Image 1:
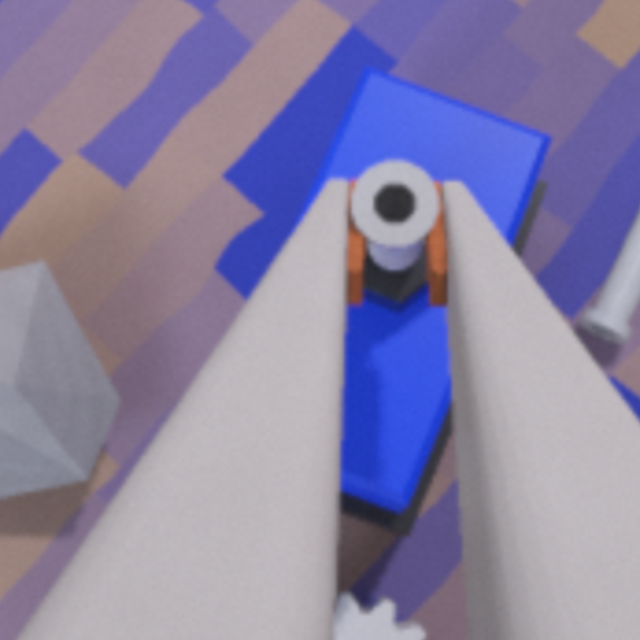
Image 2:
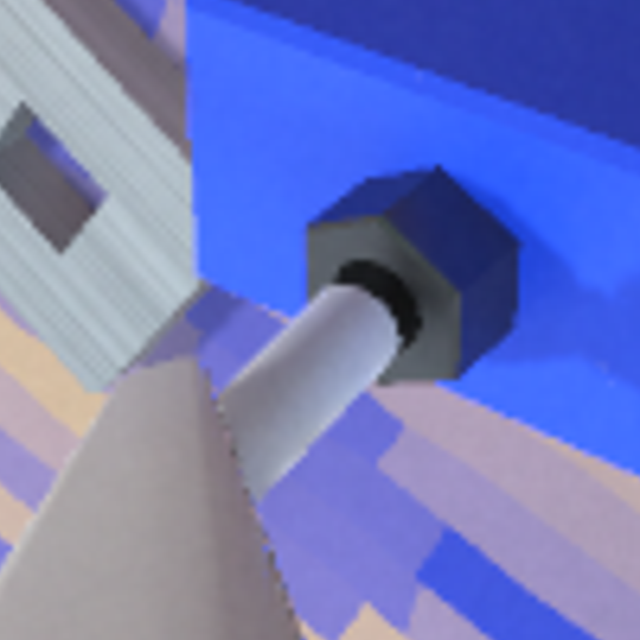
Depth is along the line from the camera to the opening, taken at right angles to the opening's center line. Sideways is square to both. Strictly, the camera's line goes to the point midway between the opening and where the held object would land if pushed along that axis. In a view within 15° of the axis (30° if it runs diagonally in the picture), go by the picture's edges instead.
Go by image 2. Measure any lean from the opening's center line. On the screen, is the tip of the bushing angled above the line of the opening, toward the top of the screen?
Yes
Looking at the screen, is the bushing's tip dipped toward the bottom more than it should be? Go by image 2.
No
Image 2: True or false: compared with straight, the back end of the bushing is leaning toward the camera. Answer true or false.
true
